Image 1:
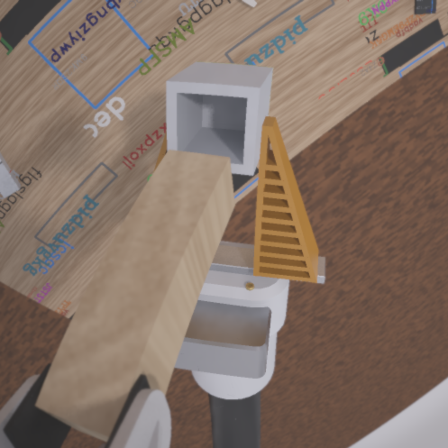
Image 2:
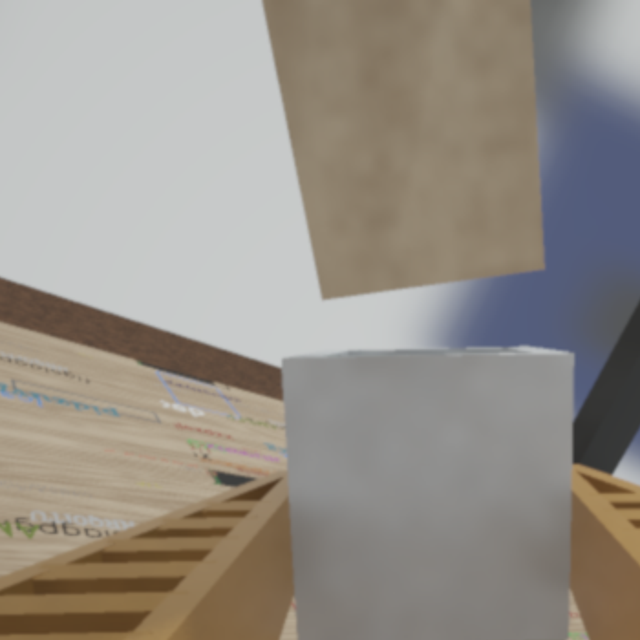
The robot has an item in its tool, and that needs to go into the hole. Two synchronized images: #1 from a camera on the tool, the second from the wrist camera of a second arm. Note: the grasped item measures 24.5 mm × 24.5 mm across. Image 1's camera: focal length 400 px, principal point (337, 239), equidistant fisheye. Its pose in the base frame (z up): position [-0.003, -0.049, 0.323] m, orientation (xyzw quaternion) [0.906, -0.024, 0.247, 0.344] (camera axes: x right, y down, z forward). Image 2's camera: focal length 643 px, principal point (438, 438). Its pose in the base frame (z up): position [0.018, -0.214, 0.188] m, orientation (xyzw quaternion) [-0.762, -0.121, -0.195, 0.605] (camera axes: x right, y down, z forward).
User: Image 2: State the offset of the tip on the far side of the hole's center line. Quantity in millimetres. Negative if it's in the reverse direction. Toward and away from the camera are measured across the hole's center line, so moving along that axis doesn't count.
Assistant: -16
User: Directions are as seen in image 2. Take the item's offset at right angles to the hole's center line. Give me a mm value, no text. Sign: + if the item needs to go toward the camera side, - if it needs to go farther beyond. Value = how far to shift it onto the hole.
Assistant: -16
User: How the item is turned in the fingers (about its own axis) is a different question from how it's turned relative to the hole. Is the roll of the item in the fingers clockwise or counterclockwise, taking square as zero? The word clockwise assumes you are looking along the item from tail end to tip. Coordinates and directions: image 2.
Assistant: clockwise
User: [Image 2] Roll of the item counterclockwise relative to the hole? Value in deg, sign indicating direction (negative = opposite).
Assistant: +2
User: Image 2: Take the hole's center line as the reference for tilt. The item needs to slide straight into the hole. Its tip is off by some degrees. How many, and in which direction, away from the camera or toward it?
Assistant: 15 degrees, away from the camera.
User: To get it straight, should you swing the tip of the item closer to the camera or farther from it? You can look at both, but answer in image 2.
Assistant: closer
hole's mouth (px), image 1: (210, 129)
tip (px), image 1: (202, 178)
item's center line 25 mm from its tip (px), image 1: (177, 226)
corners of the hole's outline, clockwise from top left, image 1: (176, 92), (247, 97), (243, 164), (177, 158)
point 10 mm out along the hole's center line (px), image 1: (203, 138)
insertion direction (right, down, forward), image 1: [-0.02, -0.58, 0.81]
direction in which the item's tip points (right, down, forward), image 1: [0.13, -0.76, 0.64]
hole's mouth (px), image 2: (428, 351)
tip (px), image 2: (427, 265)
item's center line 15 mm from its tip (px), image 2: (410, 135)
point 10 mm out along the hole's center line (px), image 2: (426, 284)
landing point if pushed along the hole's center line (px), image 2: (428, 355)
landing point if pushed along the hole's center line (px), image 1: (209, 165)
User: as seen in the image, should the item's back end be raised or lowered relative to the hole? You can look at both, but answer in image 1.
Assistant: it should be raised.
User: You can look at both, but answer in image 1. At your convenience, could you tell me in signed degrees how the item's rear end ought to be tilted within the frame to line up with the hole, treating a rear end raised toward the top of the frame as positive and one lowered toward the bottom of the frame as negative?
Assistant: +14°
